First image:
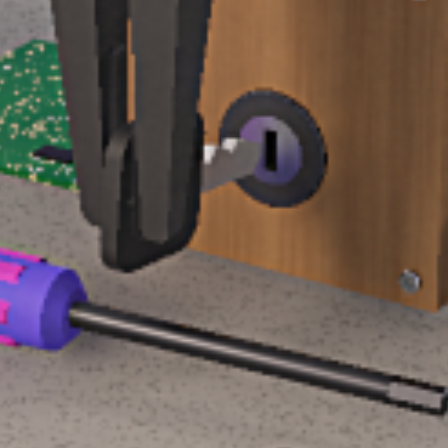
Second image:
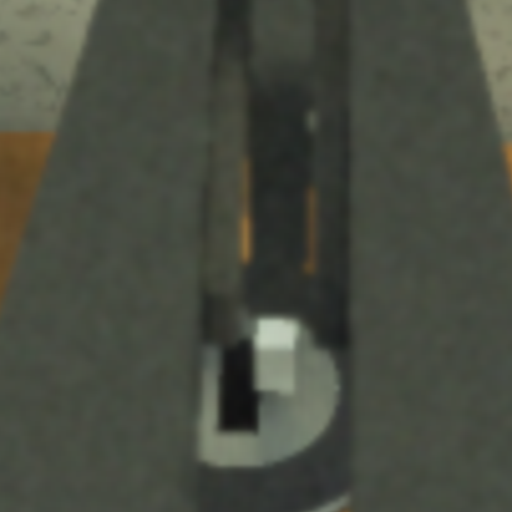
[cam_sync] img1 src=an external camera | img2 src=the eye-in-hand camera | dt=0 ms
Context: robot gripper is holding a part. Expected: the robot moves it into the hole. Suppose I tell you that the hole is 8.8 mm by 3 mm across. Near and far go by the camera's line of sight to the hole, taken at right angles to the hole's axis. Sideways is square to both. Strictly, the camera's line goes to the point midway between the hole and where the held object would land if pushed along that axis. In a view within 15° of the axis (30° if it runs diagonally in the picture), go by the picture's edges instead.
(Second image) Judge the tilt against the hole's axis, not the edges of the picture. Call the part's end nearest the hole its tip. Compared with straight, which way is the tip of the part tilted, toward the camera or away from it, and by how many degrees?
Away from the camera, 7°
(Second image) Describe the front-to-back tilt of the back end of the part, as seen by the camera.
Leaning toward the camera
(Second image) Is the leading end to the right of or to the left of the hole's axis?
Right
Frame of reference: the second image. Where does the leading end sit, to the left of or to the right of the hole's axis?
Right
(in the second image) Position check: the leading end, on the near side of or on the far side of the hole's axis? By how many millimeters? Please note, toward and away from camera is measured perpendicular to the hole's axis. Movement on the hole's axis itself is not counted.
0.4 mm to the near side
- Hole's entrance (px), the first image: (270, 150)
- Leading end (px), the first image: (255, 148)
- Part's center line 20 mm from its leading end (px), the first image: (200, 170)
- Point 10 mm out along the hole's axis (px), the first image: (244, 167)
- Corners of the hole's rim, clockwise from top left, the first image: (263, 128), (276, 131), (276, 172), (263, 169)
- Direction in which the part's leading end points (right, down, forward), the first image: [0.52, -0.09, 0.85]
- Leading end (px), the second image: (275, 376)
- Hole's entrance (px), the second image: (239, 384)
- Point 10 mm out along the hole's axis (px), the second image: (237, 286)
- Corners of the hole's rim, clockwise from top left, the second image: (221, 336), (261, 337), (258, 435), (216, 433)
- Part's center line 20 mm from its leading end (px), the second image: (279, 199)
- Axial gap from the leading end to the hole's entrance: 1.3 mm
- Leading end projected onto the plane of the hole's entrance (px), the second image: (275, 388)
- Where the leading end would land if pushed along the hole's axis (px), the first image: (258, 146)
